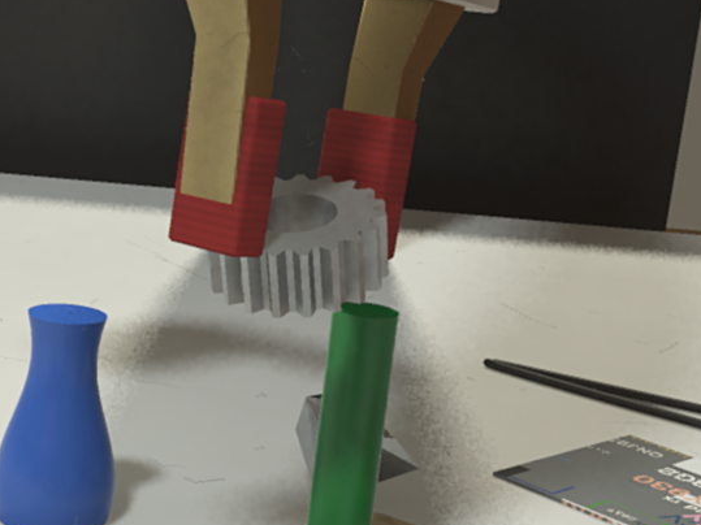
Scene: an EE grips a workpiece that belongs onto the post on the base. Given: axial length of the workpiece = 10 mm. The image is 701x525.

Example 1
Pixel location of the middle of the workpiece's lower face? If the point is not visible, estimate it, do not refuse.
(298, 272)

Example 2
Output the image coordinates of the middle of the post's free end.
(365, 309)

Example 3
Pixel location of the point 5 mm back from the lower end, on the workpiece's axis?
(296, 242)

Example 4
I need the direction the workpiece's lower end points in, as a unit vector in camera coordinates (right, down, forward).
[0.08, 0.88, 0.46]

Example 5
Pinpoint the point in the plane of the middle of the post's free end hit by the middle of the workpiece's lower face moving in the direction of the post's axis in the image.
(293, 319)

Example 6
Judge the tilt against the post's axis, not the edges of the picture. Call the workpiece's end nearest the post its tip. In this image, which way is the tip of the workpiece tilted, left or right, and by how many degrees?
Right, 8 degrees

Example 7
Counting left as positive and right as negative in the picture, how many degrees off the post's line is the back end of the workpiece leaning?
8°

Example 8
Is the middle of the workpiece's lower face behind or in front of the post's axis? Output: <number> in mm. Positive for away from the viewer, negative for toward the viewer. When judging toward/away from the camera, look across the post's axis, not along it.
-12.2

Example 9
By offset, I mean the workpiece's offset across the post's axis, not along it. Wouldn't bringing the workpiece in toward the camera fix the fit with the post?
No

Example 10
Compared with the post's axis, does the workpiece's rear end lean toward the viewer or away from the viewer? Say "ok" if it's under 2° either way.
toward

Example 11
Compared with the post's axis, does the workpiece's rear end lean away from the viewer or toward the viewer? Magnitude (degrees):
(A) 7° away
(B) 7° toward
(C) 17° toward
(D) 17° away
C
